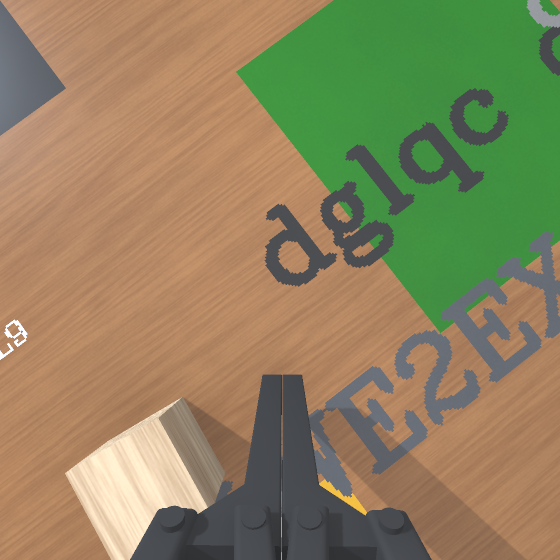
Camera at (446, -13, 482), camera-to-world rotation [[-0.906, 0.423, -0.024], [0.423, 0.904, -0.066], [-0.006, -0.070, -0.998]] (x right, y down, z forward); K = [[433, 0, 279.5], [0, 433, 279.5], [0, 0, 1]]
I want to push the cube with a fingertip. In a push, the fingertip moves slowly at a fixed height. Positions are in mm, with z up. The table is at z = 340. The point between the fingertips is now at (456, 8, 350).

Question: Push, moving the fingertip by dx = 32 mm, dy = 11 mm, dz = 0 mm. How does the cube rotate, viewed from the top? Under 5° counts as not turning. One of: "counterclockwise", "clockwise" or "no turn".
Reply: clockwise
